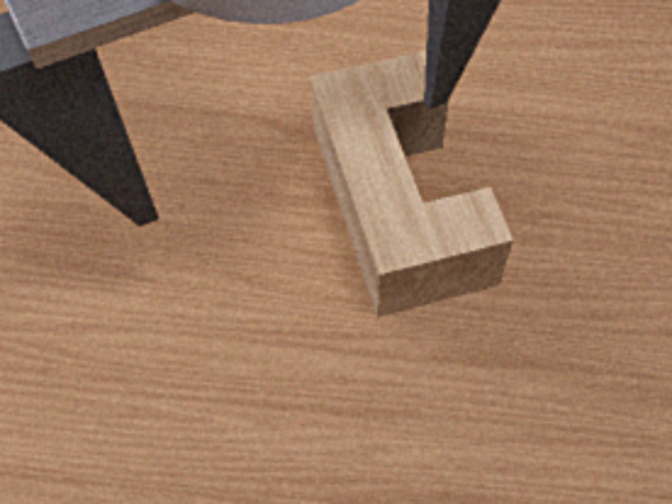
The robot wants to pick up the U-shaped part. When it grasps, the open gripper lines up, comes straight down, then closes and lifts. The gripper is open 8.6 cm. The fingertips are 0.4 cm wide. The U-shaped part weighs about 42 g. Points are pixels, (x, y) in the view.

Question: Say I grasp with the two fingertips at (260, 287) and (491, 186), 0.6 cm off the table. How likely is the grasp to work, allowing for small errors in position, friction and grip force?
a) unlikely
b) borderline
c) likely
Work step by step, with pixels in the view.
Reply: Way in: clear.
The fingers overlap it by 2.2 cm from their tips.
Width at the pads: 2.1 cm
Once gripped, the pads press on it about 10° from head-on.
Weight: about 42 g
Center of mass: (394, 182), 1.4 cm horizontally from the middle of where it's gripped
The pads can hold that.
Answer: c
